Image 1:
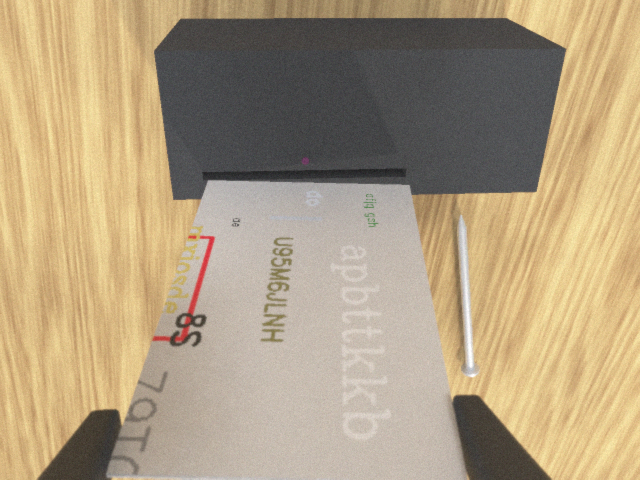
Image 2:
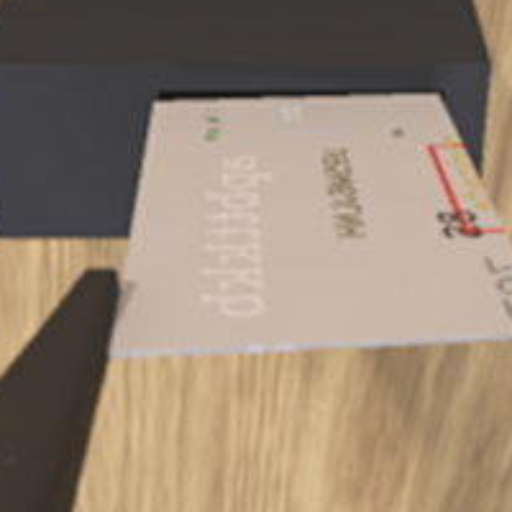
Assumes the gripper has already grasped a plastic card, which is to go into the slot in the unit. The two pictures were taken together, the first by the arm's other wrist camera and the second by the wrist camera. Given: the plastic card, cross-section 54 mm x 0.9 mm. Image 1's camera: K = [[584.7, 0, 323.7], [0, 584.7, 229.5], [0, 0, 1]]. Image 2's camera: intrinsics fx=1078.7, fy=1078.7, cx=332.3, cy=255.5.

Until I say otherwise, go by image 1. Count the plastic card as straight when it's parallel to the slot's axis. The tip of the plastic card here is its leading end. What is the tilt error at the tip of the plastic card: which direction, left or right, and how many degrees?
Right, 5°
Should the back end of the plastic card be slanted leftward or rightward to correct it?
It should be slanted rightward.
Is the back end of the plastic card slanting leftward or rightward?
It slants leftward.
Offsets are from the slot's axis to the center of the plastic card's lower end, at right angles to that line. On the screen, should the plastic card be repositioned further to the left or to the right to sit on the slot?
It should be repositioned further to the left.
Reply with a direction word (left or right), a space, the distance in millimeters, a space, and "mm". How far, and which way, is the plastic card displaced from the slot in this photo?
right 0.6 mm
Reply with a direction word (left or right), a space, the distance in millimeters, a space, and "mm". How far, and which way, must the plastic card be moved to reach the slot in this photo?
left 0.6 mm
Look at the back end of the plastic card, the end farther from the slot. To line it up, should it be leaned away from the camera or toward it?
Toward it
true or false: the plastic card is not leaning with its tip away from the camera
true
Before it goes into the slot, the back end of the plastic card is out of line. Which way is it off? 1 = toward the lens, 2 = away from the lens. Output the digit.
2
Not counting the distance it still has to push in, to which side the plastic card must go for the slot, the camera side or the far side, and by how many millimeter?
To the camera side, 1.2 mm.
